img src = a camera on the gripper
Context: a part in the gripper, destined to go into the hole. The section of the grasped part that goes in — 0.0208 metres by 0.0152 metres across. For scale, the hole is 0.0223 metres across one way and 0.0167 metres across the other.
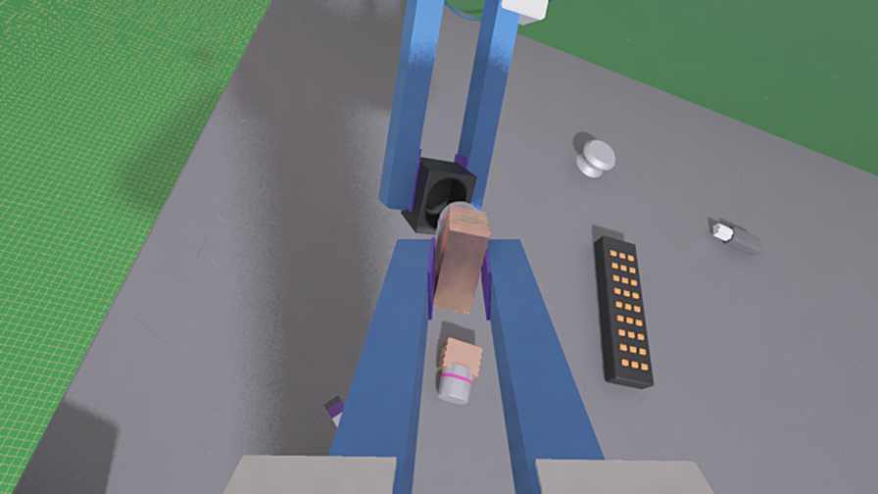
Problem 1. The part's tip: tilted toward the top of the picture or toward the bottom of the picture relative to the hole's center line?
Down
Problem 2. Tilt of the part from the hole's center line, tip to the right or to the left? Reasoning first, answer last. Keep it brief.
Tip at (458, 228)
30 mm back along its center line: (459, 261)
If it were straight, that would be at (494, 266)
The difference has a component of 33.2 px to the left
At about 3.09 px/mm, that's 33.2 / 3.09 = 10.7 mm
Its back end leans asin(10.7 / 30) = 21° that way, so its tip points to the right
Answer: Right
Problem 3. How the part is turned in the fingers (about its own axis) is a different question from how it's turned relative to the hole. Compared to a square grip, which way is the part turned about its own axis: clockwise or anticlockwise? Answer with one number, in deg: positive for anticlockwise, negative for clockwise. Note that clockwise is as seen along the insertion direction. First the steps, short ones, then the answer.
Across its tip, its midline runs from (438, 224) to (477, 232)
Square in the fingers, that would run from (438, 228) to (478, 228)
So it's rolled about 12° clockwise
Answer: -12
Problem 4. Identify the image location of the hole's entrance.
(446, 205)
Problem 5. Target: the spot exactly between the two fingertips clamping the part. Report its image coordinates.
(458, 257)
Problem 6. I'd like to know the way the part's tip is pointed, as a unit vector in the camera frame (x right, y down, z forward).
[0.03, -0.36, 0.93]
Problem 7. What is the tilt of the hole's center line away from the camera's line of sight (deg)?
29
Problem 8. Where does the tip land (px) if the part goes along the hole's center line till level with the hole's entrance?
(435, 205)
